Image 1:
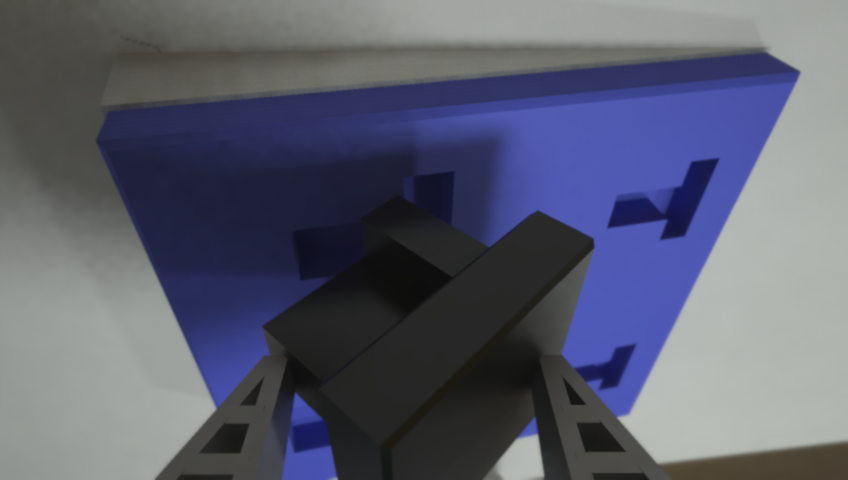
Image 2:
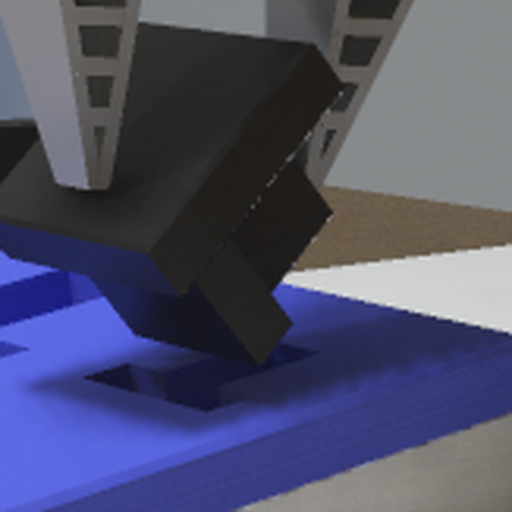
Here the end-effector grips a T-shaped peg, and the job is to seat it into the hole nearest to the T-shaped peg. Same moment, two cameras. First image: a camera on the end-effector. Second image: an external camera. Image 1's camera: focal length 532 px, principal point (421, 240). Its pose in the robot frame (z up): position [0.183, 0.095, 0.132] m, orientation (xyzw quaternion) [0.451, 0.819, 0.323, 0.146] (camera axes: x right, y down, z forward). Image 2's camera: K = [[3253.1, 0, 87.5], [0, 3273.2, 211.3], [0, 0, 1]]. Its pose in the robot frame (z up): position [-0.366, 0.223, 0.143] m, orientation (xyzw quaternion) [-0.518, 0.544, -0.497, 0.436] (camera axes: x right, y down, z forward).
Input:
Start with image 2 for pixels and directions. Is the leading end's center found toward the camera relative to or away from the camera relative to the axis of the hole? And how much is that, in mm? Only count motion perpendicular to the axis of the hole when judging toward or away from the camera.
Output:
7 mm away

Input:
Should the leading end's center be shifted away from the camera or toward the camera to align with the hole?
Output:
toward

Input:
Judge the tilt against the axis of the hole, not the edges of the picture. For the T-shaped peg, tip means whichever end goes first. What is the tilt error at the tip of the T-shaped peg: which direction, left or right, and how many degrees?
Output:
Right, 26.4°

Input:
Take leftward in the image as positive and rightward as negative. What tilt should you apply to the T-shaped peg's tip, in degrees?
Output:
26.4°

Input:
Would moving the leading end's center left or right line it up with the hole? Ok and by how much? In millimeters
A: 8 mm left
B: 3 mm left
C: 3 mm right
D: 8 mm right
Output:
A

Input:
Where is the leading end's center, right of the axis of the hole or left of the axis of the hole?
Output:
right

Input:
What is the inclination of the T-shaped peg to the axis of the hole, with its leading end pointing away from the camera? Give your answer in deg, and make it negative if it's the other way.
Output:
23.4

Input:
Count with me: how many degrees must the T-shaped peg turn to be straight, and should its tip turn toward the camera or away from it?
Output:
23.4 degrees, toward the camera.

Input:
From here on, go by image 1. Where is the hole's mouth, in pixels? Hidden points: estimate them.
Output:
(375, 245)

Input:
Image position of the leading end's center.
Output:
(337, 298)

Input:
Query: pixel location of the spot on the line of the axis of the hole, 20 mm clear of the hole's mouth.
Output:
(389, 304)

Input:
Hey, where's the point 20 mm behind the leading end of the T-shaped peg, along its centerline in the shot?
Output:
(401, 347)

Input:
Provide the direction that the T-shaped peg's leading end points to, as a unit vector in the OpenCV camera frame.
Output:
[-0.74, -0.46, 0.50]

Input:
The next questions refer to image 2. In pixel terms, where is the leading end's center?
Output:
(254, 281)

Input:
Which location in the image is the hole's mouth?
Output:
(219, 369)

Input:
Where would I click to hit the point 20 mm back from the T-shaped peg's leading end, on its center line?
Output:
(202, 212)

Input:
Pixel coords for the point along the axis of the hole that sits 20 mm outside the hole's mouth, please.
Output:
(211, 271)

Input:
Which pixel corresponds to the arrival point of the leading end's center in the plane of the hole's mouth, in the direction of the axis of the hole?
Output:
(260, 356)

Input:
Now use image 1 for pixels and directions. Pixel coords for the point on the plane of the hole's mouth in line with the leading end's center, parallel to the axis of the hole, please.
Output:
(331, 253)

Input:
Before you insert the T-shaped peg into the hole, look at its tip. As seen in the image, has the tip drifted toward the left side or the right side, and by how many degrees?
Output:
The left side, 34.6 degrees

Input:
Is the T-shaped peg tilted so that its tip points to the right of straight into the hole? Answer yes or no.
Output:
no

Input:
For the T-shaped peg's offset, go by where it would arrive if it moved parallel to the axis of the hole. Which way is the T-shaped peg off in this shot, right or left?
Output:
It's off to the left.
